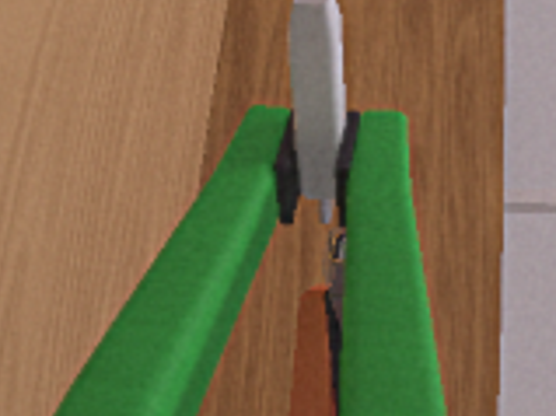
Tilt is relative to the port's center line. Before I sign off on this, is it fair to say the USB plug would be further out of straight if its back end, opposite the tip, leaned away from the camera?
No
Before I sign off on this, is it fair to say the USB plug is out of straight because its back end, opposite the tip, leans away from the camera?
No
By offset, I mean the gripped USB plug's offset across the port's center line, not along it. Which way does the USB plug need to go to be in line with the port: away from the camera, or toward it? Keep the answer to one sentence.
It needs to go away from the camera.
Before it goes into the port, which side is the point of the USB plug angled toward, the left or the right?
It's angled toward the left.
